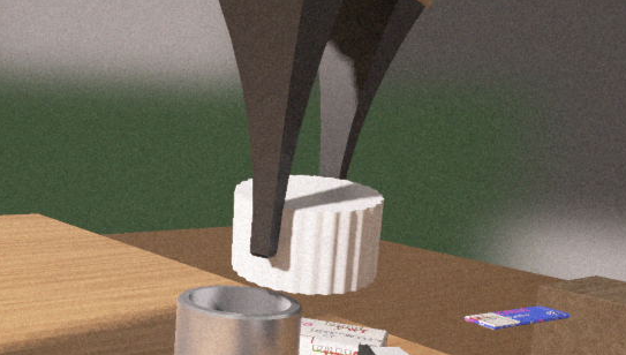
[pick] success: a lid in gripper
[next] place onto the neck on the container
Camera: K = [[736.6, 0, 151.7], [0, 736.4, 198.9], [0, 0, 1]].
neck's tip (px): x=239, y=299
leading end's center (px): x=302, y=267
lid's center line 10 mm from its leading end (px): x=305, y=225
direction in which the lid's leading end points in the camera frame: [-0.01, 0.96, 0.26]
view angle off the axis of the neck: 75.7°
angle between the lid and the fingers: 8.1°
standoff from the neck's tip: 6.4 mm
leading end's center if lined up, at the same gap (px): x=241, y=271
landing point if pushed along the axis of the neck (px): x=300, y=294

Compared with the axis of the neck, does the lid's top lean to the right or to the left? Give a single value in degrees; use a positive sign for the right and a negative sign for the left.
-0.4

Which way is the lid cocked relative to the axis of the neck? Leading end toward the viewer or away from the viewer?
away

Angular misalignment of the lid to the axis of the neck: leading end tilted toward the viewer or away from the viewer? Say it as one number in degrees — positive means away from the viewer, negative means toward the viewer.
+8.5

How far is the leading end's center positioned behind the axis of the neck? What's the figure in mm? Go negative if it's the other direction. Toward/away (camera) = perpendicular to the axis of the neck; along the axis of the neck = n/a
+9.7

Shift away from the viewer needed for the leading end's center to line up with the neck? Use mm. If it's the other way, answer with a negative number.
-9.7
